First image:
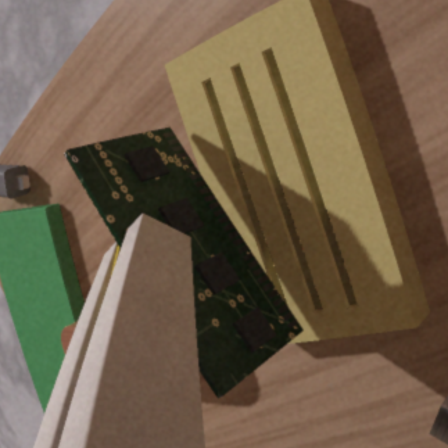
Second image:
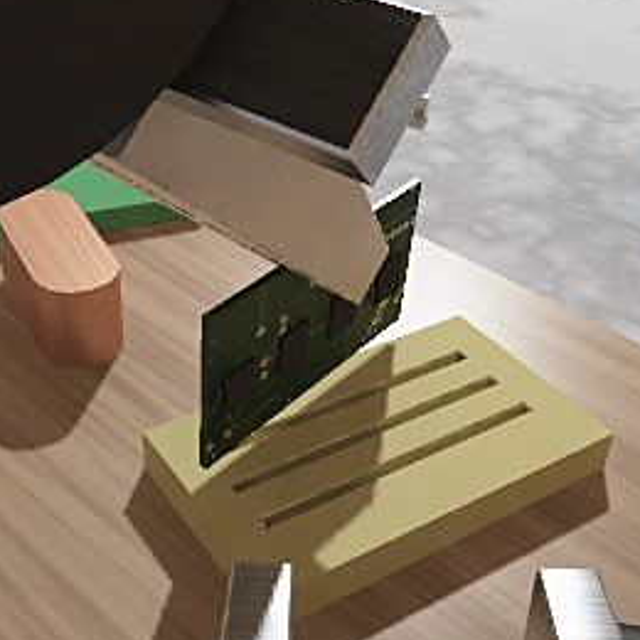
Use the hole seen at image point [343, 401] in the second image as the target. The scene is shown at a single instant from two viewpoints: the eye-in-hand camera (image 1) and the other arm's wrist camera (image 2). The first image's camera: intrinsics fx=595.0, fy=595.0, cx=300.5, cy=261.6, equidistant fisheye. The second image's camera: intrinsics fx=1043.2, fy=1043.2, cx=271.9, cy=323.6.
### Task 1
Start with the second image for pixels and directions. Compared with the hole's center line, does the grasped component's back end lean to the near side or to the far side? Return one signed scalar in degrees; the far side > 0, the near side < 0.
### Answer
-2
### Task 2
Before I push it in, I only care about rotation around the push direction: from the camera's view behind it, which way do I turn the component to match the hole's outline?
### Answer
Clockwise
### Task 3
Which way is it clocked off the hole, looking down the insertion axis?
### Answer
Counterclockwise
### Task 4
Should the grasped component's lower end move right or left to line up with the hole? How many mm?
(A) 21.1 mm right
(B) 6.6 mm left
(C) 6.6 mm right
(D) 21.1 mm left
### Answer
C
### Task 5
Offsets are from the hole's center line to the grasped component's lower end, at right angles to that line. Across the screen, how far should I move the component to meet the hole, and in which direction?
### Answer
6.6 mm to the right
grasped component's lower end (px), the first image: (233, 227)
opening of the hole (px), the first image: (246, 199)
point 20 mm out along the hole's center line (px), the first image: (187, 222)
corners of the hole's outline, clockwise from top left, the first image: (204, 85), (210, 82), (289, 313), (282, 314)
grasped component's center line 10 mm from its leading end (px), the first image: (206, 239)
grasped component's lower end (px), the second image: (308, 386)
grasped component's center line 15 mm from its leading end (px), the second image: (315, 320)
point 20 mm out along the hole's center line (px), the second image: (352, 311)
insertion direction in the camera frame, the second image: [-0.04, 0.81, 0.58]
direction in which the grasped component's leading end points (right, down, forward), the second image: [-0.05, 0.79, 0.61]
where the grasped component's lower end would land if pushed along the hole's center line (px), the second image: (307, 397)
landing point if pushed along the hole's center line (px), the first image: (240, 224)
